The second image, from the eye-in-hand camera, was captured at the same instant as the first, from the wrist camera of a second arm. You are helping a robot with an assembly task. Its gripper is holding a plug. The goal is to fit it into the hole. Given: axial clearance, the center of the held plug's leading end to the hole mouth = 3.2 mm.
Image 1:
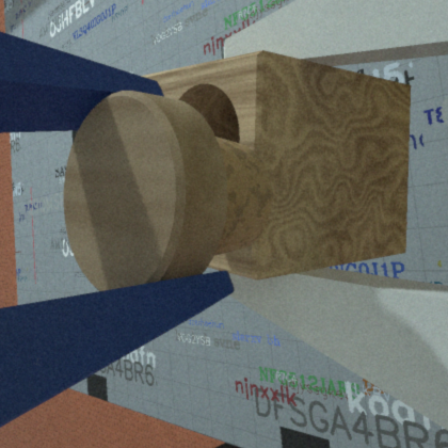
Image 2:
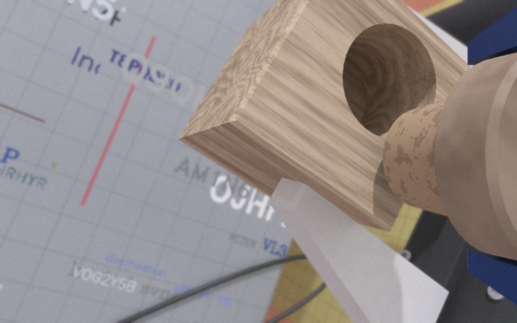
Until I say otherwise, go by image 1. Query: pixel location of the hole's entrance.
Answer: (199, 140)
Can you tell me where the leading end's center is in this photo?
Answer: (229, 196)
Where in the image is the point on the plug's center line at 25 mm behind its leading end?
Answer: (130, 194)
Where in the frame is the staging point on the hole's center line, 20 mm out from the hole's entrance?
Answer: (125, 135)
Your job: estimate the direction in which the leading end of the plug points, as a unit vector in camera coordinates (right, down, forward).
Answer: [0.74, 0.04, 0.67]
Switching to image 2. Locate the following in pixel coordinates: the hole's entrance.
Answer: (391, 81)
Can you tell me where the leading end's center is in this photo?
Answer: (421, 158)
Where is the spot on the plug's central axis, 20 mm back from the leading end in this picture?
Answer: (510, 156)
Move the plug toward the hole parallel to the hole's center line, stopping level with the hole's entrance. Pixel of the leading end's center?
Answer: (411, 158)
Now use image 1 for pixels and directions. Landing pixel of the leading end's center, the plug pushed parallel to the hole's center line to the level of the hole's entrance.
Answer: (240, 195)
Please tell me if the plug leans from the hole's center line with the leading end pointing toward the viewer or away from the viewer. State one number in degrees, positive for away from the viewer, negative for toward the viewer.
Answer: 3
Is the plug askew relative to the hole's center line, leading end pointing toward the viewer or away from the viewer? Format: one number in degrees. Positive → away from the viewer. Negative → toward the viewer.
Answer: 3
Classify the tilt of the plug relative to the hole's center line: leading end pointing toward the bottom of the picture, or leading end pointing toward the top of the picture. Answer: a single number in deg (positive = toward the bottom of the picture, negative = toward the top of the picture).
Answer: 2
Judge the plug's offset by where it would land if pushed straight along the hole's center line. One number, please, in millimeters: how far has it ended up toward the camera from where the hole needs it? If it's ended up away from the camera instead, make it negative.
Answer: +13.7 mm
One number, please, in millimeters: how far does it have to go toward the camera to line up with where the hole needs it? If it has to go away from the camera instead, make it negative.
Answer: -13.7 mm
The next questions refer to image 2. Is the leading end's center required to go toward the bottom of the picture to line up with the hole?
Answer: No
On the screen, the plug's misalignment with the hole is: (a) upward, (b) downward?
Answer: (b) downward
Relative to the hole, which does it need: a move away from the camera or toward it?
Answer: toward
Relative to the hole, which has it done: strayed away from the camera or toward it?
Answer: away
